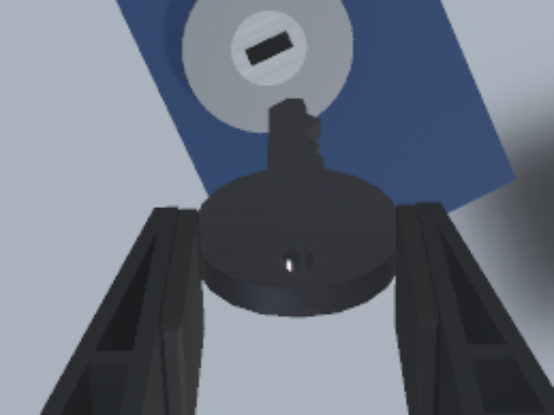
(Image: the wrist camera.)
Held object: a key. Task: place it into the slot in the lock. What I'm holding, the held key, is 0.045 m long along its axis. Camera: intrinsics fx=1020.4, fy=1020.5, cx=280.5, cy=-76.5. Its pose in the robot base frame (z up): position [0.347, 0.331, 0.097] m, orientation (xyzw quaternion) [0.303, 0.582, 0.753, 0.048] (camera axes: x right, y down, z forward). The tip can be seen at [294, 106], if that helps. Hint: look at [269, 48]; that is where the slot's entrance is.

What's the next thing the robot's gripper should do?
Swing the key's back end 9.0° right and 13.1° toward the top of the picture, pivoting on its tip. Turn it 21.6° counterclockwise, as seen from its back end. Shift the key 2.9 mm toward the top of the picture. Then push it straight in.
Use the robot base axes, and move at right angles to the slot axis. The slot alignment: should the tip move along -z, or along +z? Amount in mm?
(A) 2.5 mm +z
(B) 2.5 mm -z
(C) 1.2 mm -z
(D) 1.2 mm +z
B
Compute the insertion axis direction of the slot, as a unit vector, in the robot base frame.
[0.61, 0.79, 0.00]
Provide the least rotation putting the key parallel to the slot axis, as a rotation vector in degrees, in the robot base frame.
[7, -5, -14]
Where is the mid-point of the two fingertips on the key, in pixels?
[298, 266]
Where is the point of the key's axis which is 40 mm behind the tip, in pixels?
[298, 273]
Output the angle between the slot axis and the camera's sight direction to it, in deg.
14.3°
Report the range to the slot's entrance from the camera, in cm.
18.4 cm
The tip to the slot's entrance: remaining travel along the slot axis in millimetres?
Hard to tell from nearly end-on: roughly 25 to 44 mm. A side view would settle it.
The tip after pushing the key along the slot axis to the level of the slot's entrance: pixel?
[266, 64]
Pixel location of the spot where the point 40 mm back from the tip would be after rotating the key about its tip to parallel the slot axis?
[355, 197]
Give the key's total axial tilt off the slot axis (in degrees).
15.9°
